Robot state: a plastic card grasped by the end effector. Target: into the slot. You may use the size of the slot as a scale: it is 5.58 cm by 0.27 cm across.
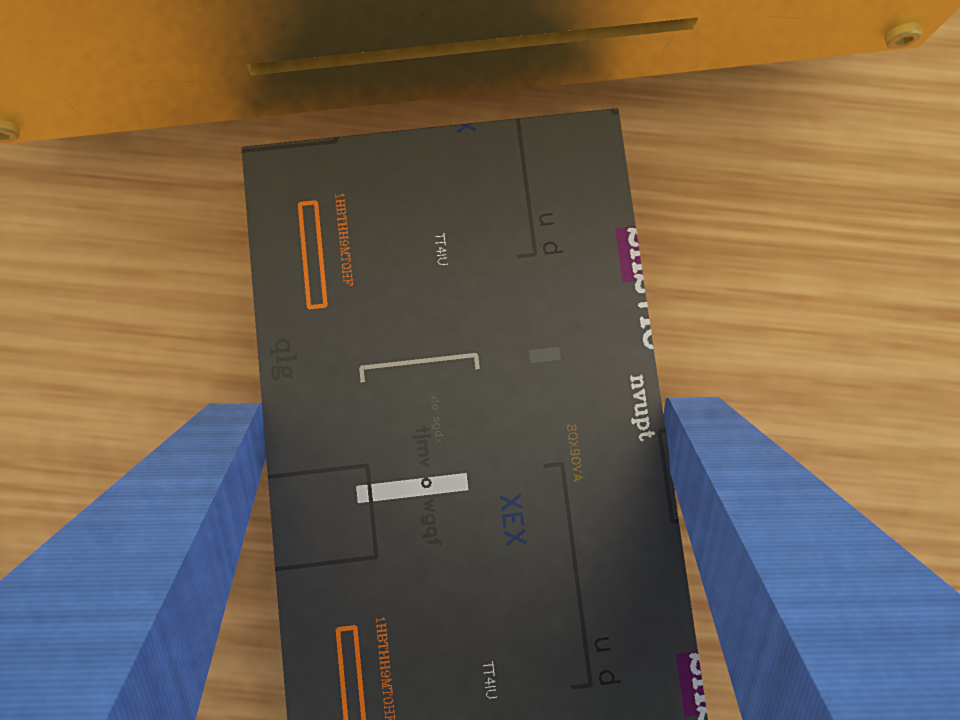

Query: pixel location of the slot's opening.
[473, 46]

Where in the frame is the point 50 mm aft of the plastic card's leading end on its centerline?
[471, 478]

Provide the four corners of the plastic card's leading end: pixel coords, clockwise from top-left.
[250, 145], [608, 108], [607, 111], [252, 147]

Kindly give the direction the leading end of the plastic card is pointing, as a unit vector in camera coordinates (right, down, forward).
[-0.12, -0.98, 0.13]

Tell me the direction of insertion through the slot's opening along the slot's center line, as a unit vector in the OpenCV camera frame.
[-0.12, -0.98, 0.13]

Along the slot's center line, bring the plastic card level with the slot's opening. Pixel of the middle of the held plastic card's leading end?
[429, 109]

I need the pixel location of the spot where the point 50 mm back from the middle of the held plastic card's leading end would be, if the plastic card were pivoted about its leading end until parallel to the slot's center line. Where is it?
[471, 478]

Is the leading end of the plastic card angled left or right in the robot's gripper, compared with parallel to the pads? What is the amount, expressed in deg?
left, 6°

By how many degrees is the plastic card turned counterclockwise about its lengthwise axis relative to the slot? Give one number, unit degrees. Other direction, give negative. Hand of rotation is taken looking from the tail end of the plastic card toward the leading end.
-1

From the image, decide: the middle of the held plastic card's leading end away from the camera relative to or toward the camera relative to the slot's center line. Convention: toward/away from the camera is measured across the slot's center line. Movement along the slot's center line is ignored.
away

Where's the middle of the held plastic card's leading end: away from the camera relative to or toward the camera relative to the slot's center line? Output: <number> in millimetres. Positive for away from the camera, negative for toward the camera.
16
